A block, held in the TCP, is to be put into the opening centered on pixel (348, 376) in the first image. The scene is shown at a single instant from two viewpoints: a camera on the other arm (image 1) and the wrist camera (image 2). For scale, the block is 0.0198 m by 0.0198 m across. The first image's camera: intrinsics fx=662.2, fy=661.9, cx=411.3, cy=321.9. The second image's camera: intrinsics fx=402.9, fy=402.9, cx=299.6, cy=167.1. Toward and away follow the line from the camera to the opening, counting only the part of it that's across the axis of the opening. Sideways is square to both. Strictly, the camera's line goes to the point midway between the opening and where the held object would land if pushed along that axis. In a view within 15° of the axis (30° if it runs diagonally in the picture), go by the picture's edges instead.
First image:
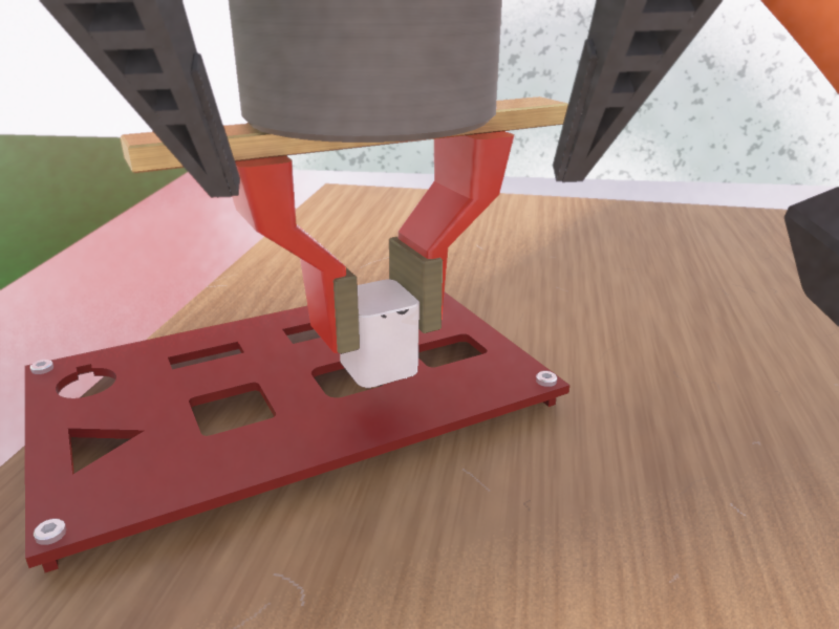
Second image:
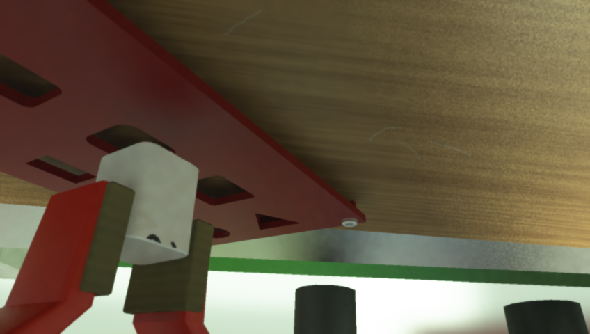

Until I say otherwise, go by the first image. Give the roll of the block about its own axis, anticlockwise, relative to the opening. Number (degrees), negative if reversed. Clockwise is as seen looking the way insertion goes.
0
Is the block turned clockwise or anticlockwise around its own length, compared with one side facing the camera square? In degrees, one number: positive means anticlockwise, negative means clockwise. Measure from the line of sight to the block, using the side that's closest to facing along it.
25
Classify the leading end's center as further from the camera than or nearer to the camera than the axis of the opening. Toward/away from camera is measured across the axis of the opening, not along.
nearer
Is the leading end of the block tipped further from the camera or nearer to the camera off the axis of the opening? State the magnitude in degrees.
further, 2 degrees
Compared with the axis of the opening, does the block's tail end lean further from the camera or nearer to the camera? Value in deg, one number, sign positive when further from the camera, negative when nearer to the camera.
-2
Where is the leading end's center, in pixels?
(378, 366)
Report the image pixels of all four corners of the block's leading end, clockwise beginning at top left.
(338, 358), (392, 345), (419, 373), (363, 389)
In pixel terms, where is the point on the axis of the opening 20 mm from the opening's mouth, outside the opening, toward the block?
(345, 323)
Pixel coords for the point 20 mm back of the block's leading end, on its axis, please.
(378, 309)
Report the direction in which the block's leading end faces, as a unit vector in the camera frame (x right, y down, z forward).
[-0.01, 0.87, 0.49]
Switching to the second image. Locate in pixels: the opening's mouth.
(131, 146)
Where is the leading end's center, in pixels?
(151, 164)
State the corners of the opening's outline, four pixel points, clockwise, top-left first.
(79, 139), (126, 121), (181, 153), (136, 167)
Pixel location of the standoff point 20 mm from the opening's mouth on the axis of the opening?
(116, 207)
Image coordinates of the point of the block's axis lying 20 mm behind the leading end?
(138, 235)
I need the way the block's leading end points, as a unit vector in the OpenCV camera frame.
[0.00, -0.88, 0.47]
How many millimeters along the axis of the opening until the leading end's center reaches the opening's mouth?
11.9 mm
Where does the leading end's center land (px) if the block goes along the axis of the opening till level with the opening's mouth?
(159, 127)
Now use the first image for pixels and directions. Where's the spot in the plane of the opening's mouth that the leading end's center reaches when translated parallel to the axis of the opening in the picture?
(379, 398)
